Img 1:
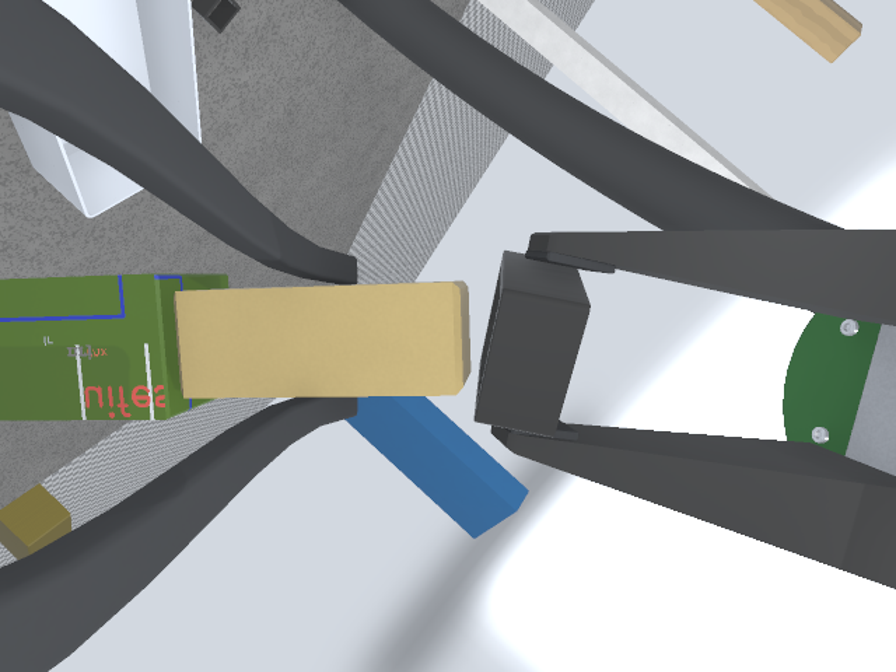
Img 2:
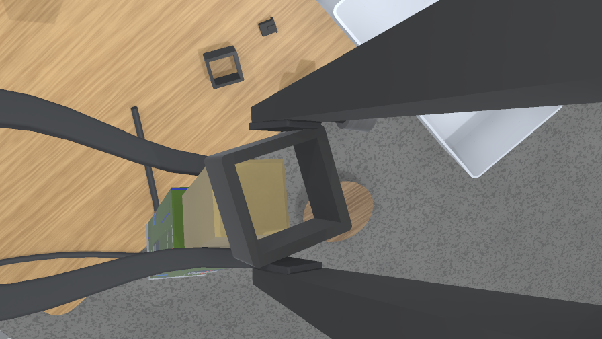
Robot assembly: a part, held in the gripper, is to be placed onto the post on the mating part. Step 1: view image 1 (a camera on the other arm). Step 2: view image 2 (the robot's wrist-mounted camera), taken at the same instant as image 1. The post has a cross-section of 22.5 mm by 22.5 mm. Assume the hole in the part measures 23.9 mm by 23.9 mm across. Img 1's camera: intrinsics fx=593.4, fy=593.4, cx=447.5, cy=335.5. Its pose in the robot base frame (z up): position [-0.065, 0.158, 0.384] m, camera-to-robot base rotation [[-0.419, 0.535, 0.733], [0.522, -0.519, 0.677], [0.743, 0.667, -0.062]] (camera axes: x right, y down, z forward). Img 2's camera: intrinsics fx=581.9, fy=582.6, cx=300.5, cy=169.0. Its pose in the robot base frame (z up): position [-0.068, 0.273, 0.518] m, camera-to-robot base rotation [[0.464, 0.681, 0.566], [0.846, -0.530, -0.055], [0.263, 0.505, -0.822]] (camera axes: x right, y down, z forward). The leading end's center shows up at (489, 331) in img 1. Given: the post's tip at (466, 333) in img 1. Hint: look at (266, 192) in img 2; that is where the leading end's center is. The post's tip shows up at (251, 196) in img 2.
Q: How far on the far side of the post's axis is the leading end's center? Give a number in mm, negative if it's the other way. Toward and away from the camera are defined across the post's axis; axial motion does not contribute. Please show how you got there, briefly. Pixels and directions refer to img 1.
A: Img 1: leading end at (489, 331), post at (466, 333)
Img 2: leading end at (266, 192), post at (251, 196)
Let g be the gap along the axis, d the offset away from img 1's camera, and s the offset downward in img 1
s ≈ -0.4 mm
In img 1 it looks 5.1 mm out along the axis: 1.0 g + 0.09 d = 5.1
In img 2 it looks 4.1 mm out along the axis: 0.31 g + 0.75 d - 0.58 s = 4.1
Solving: g = 4.8 mm, d = 3.2 mm
So: 3.2

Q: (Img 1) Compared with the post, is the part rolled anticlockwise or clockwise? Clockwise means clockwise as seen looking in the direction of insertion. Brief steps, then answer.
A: Across its leading end, its midline runs from (476, 390) to (503, 266)
Matched to the post, that would run from (476, 396) to (502, 263)
So it's rolled about 17° anticlockwise
So: anticlockwise

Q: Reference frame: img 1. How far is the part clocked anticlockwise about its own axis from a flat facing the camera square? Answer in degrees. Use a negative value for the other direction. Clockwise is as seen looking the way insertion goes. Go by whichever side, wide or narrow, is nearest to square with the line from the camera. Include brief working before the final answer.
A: Across its leading end, its midline runs from (476, 390) to (503, 266)
Square to the camera, that would run from (476, 398) to (502, 264)
So it's rolled about 23° anticlockwise
So: 23

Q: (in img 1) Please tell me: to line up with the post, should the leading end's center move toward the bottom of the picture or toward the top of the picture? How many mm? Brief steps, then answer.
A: Leading end at (489, 331), post at (466, 333)
Gap along the axis ≈ 4.9 mm
Pushed straight on, it lands at (467, 331)
Its miss has a component of 1.7 px toward the top of the picture
Scale that way ≈ 4.59 px/mm
Offset = 1.7 / 4.59 = 0.4 mm
So: 0.4 mm down

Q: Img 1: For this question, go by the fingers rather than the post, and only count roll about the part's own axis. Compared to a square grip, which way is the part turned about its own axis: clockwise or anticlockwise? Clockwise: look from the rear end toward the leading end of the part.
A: anticlockwise
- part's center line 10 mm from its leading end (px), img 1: (534, 340)
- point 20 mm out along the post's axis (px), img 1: (560, 331)
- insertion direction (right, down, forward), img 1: [-0.99, 0.02, 0.12]
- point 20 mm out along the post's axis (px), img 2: (271, 182)
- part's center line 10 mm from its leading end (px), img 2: (280, 193)
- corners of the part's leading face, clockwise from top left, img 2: (202, 157), (297, 127), (325, 224), (234, 260)
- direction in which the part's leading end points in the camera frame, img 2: [-0.41, 0.00, 0.91]
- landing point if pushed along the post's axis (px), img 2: (262, 195)

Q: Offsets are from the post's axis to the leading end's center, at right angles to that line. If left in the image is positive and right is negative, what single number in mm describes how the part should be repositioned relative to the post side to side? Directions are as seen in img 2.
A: +3.1 mm

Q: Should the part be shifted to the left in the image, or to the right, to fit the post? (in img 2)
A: It should be shifted to the left.
